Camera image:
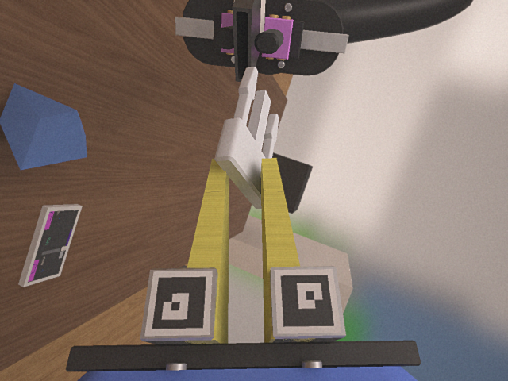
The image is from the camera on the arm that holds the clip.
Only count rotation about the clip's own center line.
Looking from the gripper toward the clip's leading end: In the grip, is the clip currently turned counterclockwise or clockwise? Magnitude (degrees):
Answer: Counterclockwise, 22°
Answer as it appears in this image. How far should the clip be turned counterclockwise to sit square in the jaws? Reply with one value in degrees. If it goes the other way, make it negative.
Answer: -22
